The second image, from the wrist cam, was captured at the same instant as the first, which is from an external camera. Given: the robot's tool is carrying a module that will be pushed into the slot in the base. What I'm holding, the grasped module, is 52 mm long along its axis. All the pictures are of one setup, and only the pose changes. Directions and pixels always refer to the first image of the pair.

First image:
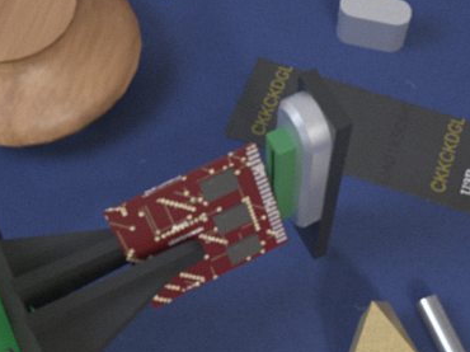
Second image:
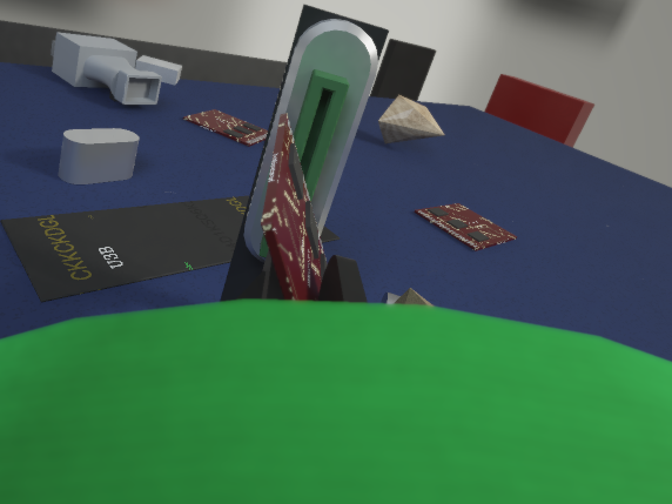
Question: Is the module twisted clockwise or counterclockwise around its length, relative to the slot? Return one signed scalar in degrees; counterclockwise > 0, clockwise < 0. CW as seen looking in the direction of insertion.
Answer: 30

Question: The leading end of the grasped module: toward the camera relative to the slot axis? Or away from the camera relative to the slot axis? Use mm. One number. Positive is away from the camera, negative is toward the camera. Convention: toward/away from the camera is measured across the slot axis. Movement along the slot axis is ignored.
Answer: 3

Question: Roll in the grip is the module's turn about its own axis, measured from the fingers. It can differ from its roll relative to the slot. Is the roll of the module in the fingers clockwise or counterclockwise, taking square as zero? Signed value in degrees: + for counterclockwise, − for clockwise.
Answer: 30
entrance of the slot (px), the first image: (271, 182)

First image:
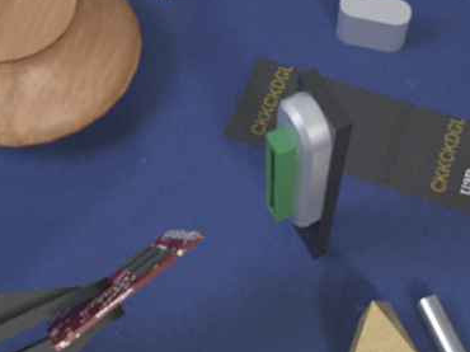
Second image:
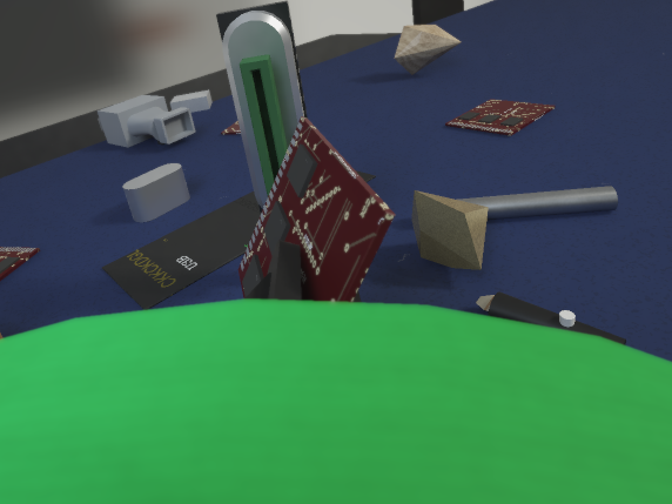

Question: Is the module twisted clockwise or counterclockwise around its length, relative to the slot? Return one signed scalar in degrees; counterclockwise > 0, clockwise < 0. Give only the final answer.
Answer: -32

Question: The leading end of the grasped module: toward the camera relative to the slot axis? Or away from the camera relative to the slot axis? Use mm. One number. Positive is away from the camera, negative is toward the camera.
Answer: 2

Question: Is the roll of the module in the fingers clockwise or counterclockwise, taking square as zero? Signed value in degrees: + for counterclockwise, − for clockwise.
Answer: -6
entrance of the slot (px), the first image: (271, 182)
